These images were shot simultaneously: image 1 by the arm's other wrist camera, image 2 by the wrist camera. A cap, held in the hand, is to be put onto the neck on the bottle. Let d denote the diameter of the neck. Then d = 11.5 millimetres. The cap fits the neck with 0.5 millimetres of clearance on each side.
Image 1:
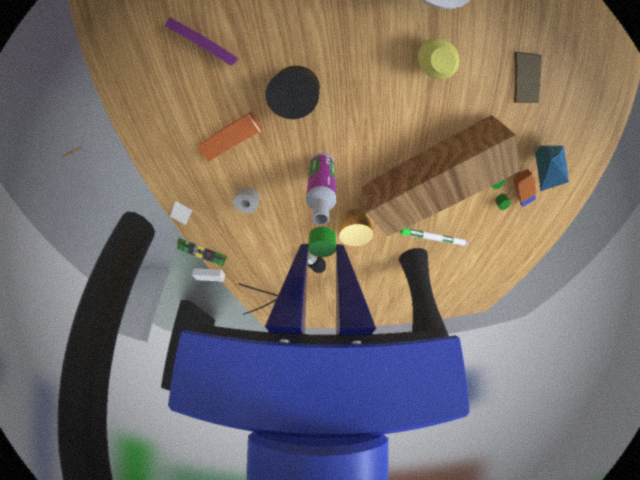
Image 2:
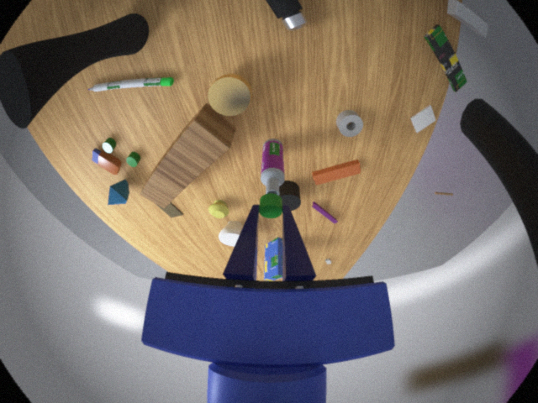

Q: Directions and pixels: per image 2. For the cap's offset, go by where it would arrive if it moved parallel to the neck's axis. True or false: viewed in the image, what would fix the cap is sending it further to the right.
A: True
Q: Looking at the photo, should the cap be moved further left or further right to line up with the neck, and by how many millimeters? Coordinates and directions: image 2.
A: Further right, 1.3 mm
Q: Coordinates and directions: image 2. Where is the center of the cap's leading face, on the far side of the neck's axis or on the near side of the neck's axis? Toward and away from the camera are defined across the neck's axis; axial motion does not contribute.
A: Near side
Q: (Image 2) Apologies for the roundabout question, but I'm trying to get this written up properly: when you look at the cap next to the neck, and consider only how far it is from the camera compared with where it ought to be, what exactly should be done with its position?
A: Move it farther from the camera
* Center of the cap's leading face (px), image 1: (322, 235)
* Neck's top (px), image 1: (320, 219)
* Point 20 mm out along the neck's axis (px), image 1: (320, 242)
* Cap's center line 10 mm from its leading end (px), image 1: (322, 247)
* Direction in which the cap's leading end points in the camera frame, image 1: [0.02, -0.78, 0.62]
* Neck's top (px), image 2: (272, 194)
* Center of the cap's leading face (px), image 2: (270, 200)
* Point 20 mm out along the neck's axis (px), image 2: (272, 213)
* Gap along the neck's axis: 10.4 mm
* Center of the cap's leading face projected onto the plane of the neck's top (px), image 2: (271, 190)
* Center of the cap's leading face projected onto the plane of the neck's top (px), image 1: (322, 223)
